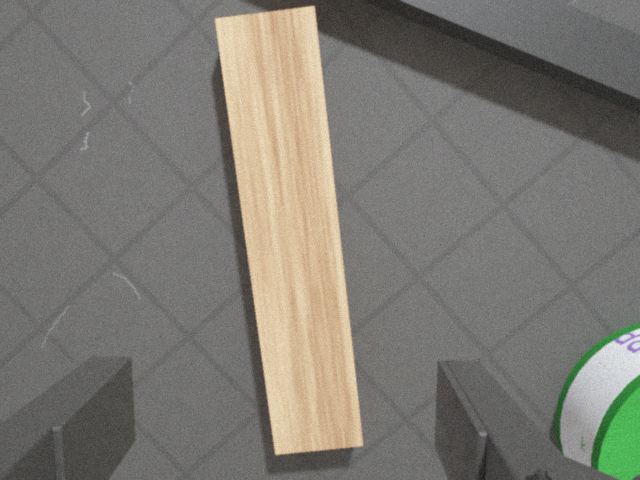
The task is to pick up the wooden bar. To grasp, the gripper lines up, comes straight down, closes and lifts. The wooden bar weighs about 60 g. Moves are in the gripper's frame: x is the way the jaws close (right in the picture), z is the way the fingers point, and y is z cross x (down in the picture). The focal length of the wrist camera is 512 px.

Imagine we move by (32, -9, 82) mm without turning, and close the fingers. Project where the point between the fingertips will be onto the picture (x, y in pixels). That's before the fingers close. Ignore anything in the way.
(382, 284)

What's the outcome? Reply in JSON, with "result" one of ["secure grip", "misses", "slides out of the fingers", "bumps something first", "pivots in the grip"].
{"result": "bumps something first"}

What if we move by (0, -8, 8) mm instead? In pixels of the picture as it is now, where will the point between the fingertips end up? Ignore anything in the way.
(286, 356)

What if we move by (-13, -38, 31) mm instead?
(248, 227)

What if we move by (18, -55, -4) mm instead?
(363, 171)

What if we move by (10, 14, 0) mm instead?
(325, 453)
